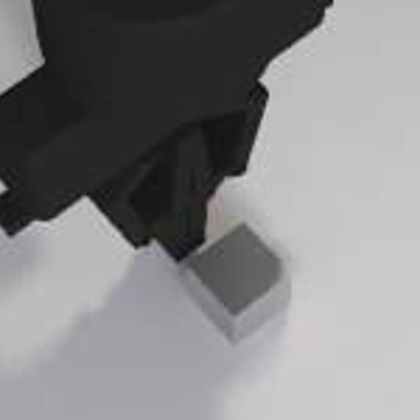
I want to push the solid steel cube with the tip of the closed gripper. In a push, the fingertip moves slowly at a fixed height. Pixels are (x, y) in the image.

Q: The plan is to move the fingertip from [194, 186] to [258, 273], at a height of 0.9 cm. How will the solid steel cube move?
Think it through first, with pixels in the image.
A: In the image, it goes mostly down.
The center of mass is at [238, 284]. Projected to the push's height, it's at [238, 289].
The push's line passes right of the center of mass.
Pushing down, right of the center of mass, turns it clockwise.
Answer: It slides, and turns clockwise by about 35° (seen from above).
